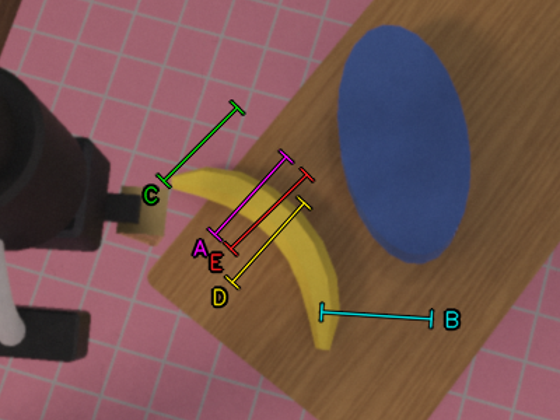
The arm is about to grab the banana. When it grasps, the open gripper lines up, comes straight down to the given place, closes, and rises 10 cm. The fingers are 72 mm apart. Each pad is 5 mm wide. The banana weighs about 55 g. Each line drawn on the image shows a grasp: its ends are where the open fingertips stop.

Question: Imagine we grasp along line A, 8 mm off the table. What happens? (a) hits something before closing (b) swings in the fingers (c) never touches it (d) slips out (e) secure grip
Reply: e
